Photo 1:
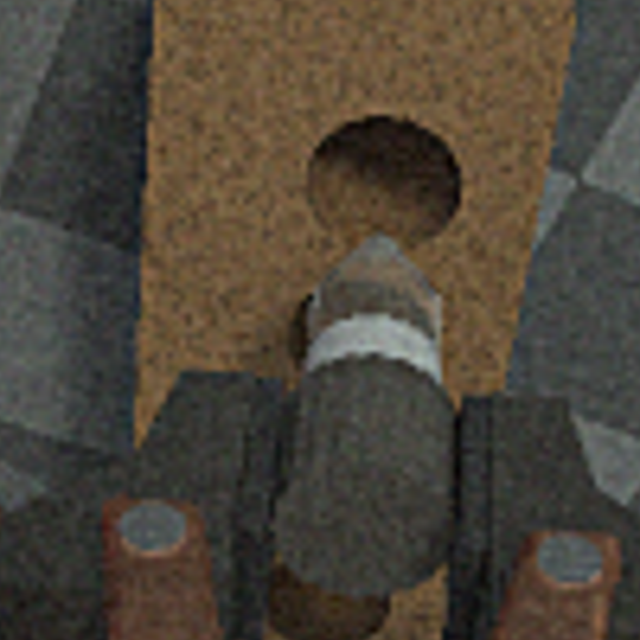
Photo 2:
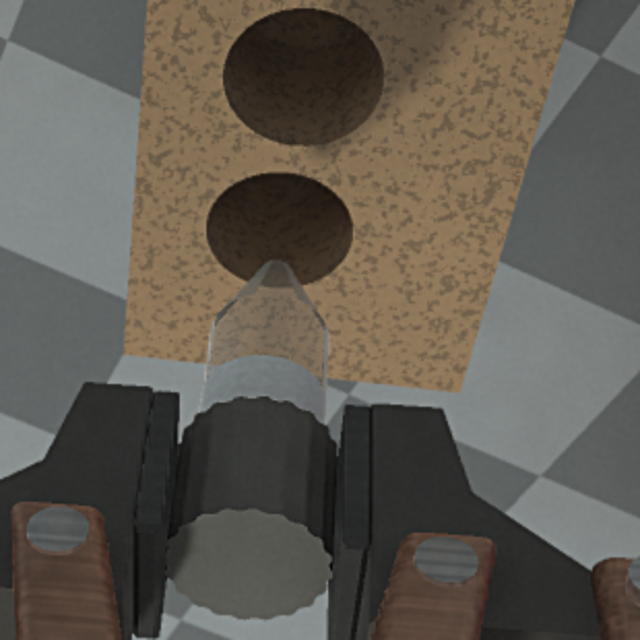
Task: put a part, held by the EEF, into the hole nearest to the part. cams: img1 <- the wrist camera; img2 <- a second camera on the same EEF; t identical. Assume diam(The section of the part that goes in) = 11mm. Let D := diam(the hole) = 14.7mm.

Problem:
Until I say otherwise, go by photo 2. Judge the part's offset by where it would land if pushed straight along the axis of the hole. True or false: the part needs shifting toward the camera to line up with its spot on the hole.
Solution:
False

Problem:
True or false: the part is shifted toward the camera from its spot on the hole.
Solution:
True
